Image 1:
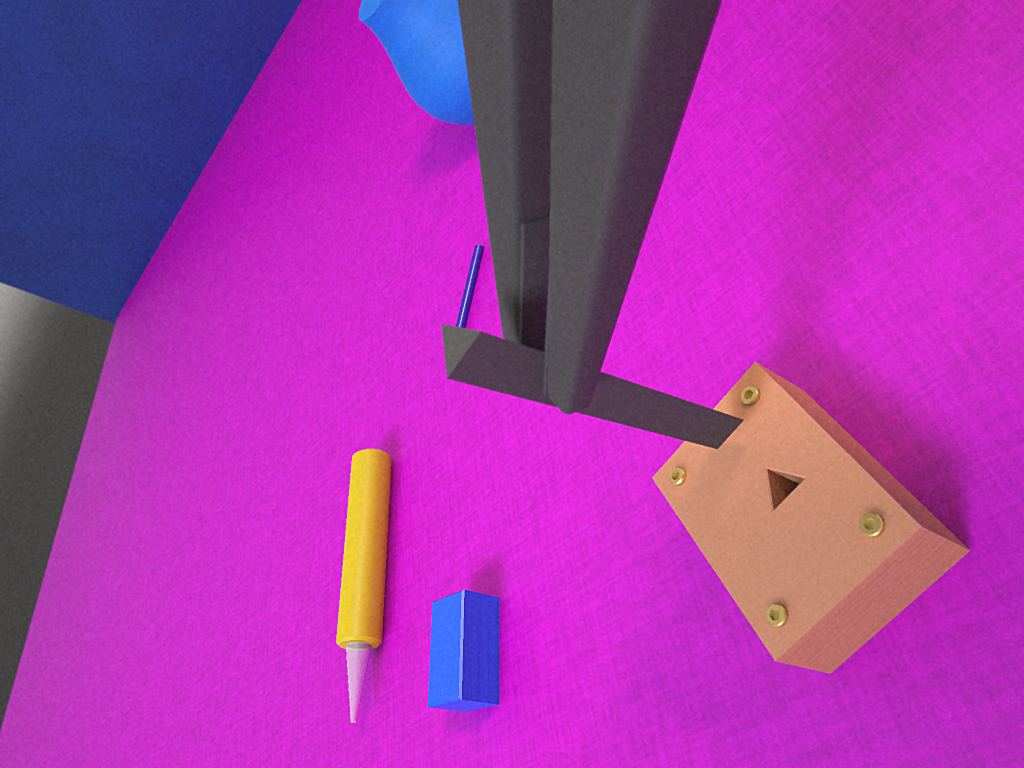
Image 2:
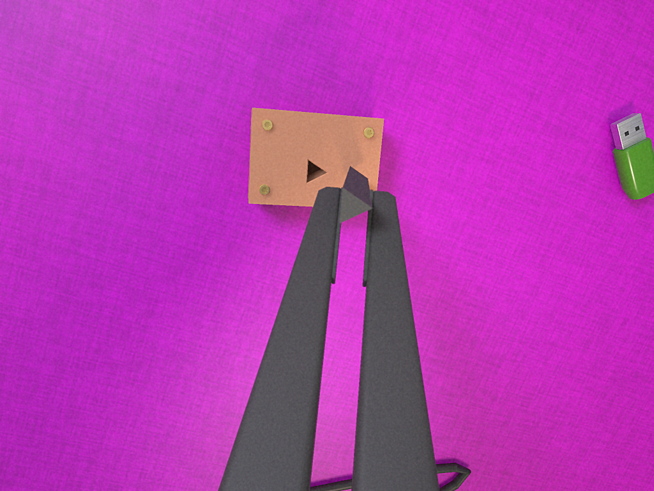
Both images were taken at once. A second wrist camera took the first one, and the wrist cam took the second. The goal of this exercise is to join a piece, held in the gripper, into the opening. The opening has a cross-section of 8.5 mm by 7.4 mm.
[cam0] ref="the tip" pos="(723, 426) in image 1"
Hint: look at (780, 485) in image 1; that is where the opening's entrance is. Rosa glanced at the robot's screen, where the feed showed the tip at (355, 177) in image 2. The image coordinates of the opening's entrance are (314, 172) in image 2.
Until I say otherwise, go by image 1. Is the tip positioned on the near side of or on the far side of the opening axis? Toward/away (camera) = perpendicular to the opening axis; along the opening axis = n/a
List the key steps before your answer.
Tip at (723, 426), opening at (780, 485)
Gap along the axis ≈ 6.2 mm
Pushed straight in, it lands at (741, 436)
Its miss has a component of 56.8 px to the far side
Scale that way ≈ 4.23 px/mm
Offset = 56.8 / 4.23 = 13.4 mm
So: far side
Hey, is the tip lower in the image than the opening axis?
no
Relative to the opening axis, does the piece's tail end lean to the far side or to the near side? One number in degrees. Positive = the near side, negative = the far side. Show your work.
If it were straight, the piece would be seen about 41° from end-on
It's seen about 29° from end-on
Its tail end leans 41 - 29 = 12° to the near side, so its tip points to the far side
So: 12
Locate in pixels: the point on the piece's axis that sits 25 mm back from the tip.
(656, 406)
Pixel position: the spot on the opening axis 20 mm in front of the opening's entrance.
(716, 455)
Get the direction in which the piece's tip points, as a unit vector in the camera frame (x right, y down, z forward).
[0.67, 0.19, 0.72]
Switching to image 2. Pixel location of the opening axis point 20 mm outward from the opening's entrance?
(322, 177)
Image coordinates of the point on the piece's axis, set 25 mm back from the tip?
(354, 184)
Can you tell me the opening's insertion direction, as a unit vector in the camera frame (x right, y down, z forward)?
[-0.17, -0.24, 0.96]
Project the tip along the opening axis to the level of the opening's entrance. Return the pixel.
(351, 175)
